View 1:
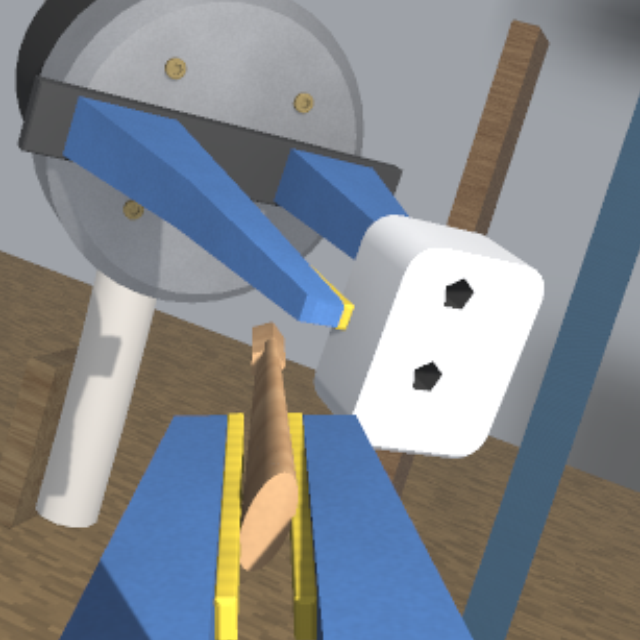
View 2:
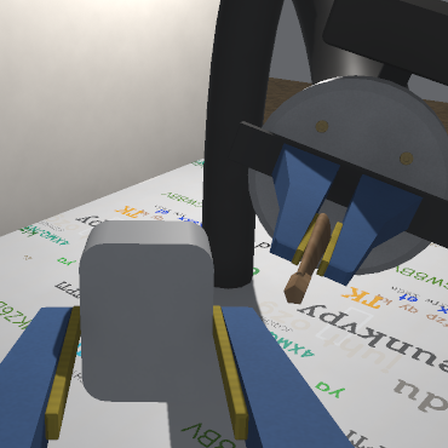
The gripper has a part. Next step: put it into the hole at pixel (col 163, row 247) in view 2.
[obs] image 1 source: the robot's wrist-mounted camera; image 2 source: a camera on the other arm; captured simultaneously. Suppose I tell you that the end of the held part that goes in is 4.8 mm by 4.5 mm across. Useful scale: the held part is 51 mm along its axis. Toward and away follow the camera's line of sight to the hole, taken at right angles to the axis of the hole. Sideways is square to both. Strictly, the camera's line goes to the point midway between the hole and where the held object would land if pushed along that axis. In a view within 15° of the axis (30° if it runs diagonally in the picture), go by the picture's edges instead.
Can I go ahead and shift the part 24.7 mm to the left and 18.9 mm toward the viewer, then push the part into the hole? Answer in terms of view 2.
No. Swing the part's back end 19.3° to the left and 6.7° toward the viewer, pivoting on its tip. Twist it 2.4° anticlockwise, as seen from its back end. Then make that move, and push it straight in.
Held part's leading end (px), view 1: x=266, y=336
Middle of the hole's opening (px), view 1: x=458, y=294
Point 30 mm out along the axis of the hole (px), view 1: x=572, y=385
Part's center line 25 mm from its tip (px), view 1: x=267, y=410
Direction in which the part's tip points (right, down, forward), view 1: [-0.02, -0.28, 0.96]
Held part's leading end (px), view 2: x=294, y=295
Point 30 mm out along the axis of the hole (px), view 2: x=163, y=208
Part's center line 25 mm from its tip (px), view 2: x=310, y=259
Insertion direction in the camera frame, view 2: [-0.02, 0.26, -0.97]
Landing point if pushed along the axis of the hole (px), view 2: x=294, y=297
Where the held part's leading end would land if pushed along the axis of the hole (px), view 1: x=264, y=333
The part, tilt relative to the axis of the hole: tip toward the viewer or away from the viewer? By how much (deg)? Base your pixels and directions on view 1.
Away, 17.7°
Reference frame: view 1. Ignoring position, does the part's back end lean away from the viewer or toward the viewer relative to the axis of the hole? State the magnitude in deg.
Toward, 17.7°
